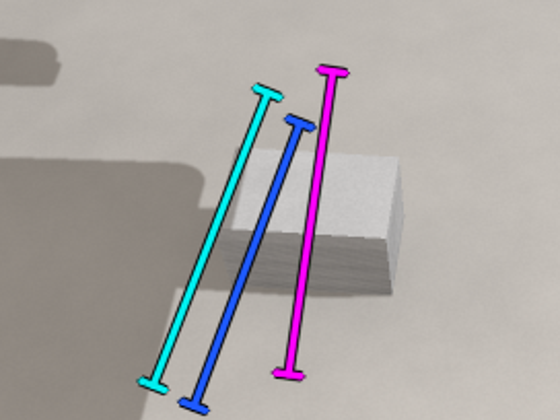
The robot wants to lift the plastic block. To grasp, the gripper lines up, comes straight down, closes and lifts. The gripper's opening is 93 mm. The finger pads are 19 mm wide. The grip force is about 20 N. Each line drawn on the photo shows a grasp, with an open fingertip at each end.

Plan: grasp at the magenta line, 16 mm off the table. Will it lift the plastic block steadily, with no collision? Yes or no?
Yes
